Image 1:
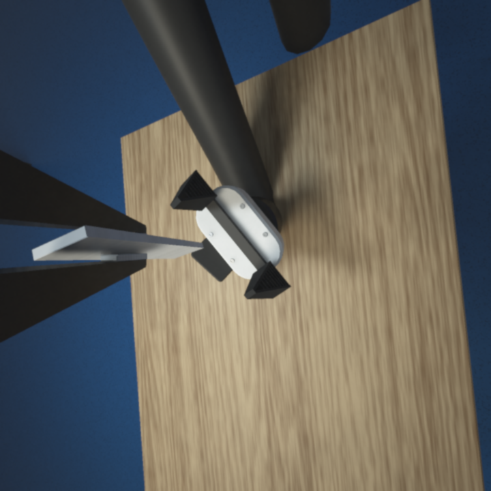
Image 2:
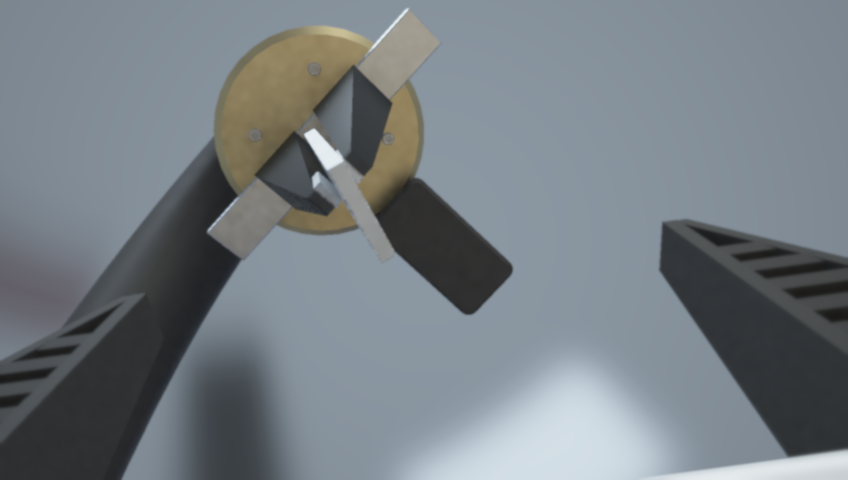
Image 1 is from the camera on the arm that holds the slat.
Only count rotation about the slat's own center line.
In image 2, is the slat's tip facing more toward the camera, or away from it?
toward

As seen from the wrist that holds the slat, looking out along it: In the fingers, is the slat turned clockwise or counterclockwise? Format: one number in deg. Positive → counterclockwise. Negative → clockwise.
19
